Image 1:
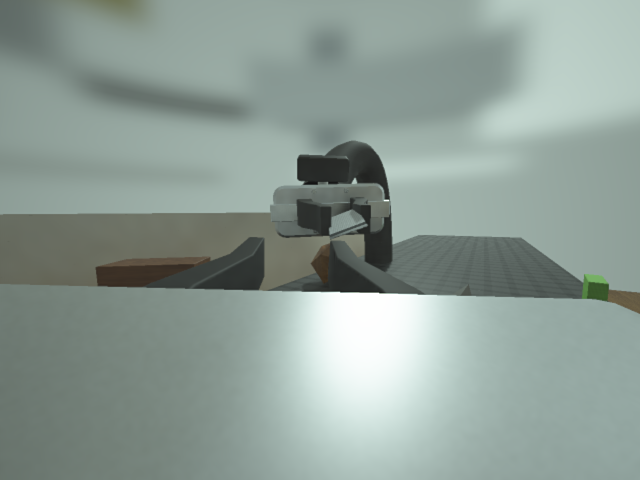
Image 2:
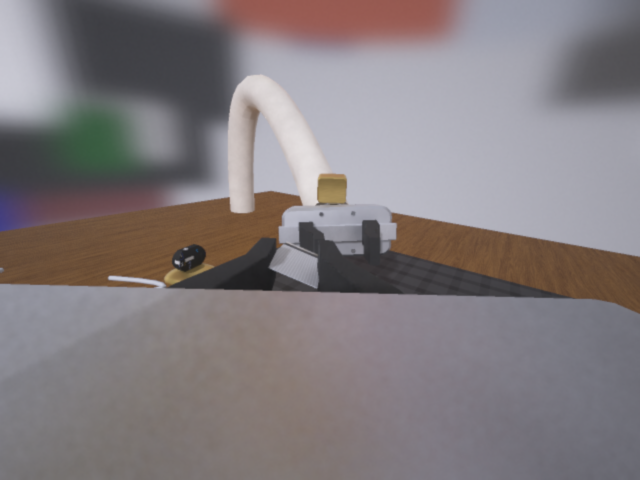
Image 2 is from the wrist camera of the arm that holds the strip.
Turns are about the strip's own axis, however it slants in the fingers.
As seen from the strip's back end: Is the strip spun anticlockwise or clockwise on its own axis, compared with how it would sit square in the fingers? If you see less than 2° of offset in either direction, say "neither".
Clockwise
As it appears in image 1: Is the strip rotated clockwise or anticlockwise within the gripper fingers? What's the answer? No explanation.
Anticlockwise
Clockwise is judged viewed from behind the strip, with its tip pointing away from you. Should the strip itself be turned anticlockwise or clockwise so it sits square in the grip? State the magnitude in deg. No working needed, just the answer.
20° anticlockwise
